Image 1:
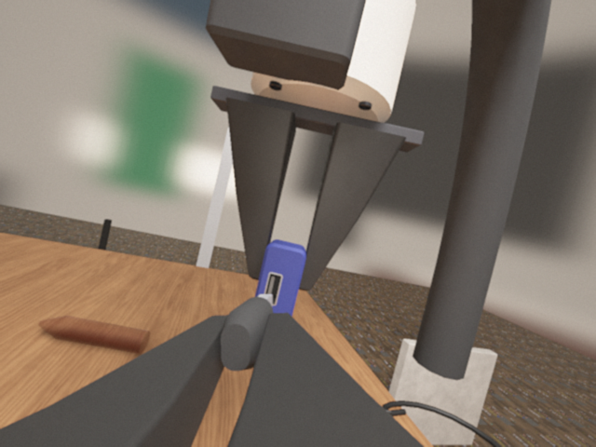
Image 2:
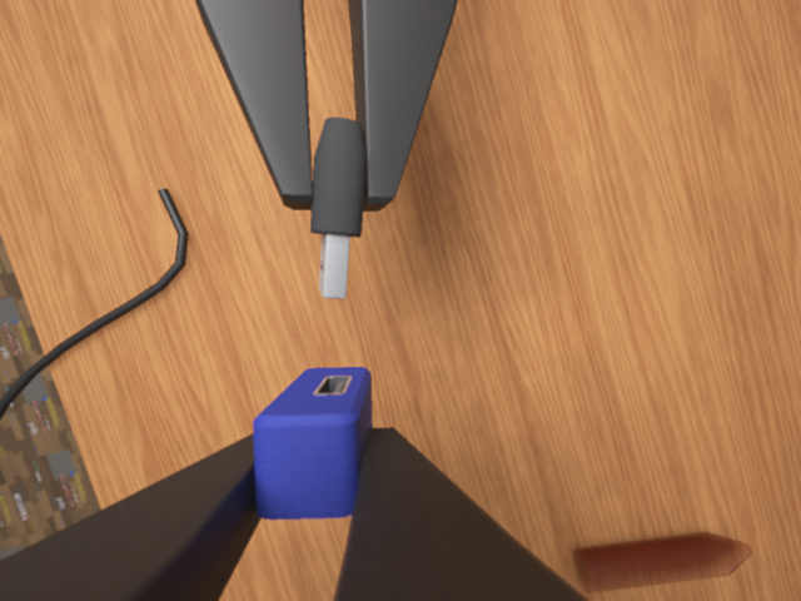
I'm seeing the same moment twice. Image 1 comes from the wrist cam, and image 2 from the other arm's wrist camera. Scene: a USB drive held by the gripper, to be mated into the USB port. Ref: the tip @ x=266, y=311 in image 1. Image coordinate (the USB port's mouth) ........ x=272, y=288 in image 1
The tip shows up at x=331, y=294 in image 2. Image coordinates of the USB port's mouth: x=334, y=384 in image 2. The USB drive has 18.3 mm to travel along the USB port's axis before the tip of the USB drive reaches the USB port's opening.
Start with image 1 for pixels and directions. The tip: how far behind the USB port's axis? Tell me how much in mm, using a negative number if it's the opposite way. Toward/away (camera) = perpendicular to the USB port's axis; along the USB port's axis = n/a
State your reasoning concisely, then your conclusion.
Image 1: tip at x=266, y=311, USB port at x=272, y=288
Image 2: tip at x=331, y=294, USB port at x=334, y=384
Let g be the gap along the axis, d the offset away from image 1's camera, and s the offset to the right in image 1
s ≈ 0.8 mm
In image 1 it looks 7.9 mm out along the axis: 0.3 g + 0.96 d - 0.01 s = 7.9
In image 2 it looks 18.4 mm out along the axis: 0.97 g + 0.25 d + 0.08 s = 18.4
Solving: g = 18.2 mm, d = 2.5 mm
=> 2.5

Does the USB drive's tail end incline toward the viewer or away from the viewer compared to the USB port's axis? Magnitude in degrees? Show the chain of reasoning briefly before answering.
Tip at x=266, y=311
30 mm back along its center line: x=239, y=342
If it were straight, that would be at x=249, y=358
The difference has a component of 10.8 px toward the viewer
At about 4.12 px/mm, that's 10.8 / 4.12 = 2.6 mm
Its tail end leans asin(2.6 / 30) = 5° that way, so its tip points away from the viewer
=> toward, 5 deg

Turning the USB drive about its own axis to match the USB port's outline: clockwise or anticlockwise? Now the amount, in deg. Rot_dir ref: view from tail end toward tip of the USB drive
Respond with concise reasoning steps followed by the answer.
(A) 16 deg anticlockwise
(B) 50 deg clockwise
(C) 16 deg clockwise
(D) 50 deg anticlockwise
Across its tip, its midline runs from x=259, y=312 to x=272, y=311
Matched to the USB port, that would run from x=260, y=310 to x=272, y=313
So it's rolled about 16° anticlockwise
=> C

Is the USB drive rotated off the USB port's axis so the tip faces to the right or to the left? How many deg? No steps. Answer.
right, 7 deg

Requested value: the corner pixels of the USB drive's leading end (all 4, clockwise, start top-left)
x=259, y=294, x=272, y=294, x=273, y=329, x=260, y=329

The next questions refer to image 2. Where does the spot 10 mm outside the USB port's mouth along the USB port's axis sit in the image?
x=332, y=335

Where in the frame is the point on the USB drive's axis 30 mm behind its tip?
x=340, y=142

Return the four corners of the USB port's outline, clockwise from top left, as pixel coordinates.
x=328, y=377, x=349, y=376, x=341, y=393, x=315, y=394

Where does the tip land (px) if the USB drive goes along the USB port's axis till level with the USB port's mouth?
x=334, y=381

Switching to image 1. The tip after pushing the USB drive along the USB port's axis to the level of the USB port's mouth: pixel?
x=272, y=295

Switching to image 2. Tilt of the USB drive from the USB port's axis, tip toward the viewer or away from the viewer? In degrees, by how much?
away, 7 deg

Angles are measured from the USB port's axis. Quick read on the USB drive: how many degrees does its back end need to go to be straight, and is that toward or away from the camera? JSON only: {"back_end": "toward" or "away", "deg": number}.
{"back_end": "away", "deg": 7}
